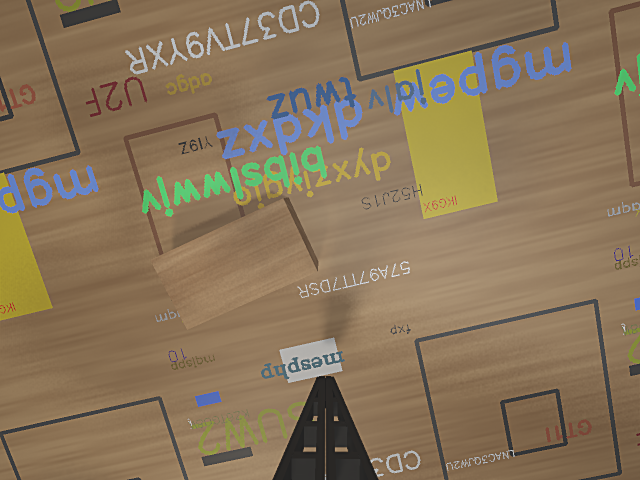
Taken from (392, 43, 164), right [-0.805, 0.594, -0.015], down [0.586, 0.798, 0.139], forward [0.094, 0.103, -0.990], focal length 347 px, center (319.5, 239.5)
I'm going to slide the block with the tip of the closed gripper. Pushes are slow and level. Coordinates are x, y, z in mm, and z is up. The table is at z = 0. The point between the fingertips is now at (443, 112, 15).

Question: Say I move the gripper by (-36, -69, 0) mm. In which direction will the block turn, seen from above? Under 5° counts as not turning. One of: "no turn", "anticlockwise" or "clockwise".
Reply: anticlockwise
